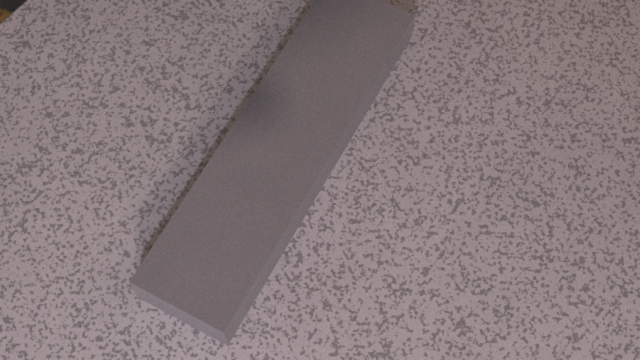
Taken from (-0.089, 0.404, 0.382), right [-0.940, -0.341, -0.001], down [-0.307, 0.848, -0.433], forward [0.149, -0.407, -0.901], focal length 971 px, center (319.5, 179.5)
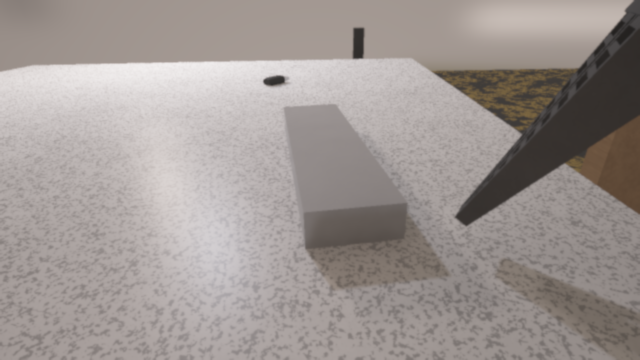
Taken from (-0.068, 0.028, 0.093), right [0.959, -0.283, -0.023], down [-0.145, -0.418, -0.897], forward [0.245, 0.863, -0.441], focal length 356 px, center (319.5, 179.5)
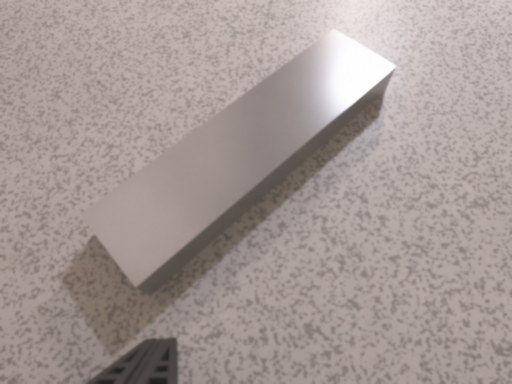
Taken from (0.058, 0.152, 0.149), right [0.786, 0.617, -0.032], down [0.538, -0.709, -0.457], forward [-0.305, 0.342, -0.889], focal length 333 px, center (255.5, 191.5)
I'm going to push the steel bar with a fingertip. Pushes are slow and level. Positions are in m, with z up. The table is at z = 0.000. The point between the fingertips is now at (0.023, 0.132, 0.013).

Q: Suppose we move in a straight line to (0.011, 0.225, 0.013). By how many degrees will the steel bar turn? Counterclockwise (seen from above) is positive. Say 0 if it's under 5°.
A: 0
